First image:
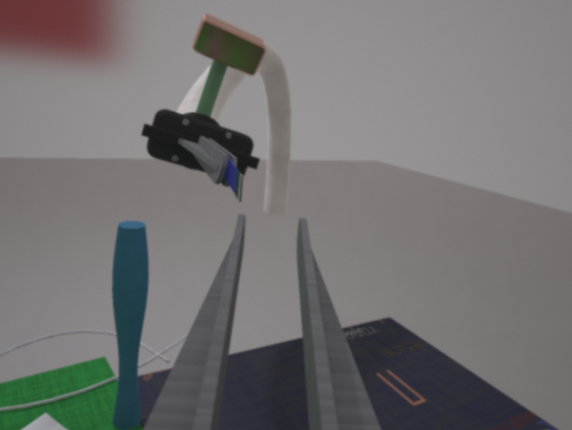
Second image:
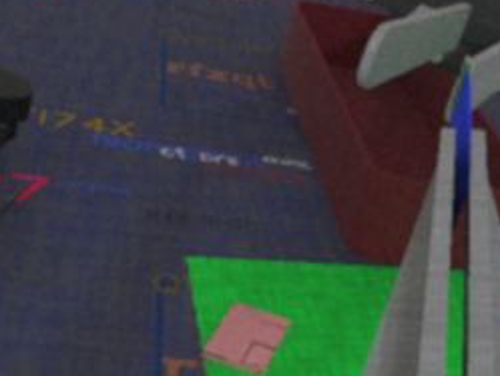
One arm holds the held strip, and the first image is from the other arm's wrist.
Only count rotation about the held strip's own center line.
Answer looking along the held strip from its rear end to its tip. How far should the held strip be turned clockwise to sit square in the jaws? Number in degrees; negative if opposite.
-13

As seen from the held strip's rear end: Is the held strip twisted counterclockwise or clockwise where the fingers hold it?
Clockwise

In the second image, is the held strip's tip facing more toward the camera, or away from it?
Away
